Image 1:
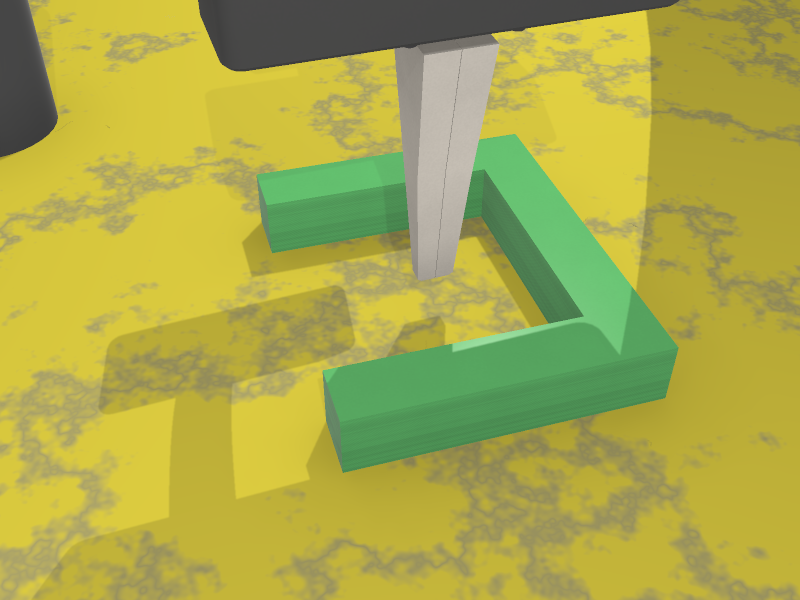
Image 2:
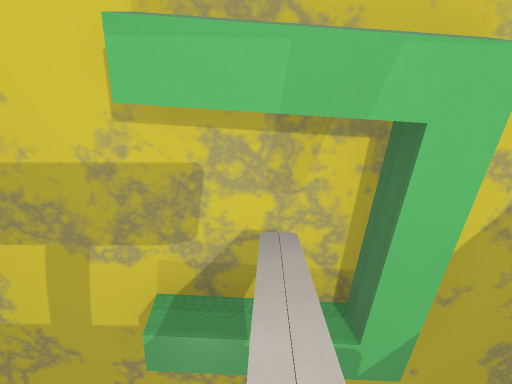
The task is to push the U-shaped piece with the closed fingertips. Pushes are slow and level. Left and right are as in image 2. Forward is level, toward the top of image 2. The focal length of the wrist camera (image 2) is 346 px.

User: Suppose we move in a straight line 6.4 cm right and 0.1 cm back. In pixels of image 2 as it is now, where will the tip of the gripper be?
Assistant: (445, 238)

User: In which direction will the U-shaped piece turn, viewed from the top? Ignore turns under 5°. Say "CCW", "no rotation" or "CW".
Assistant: no rotation
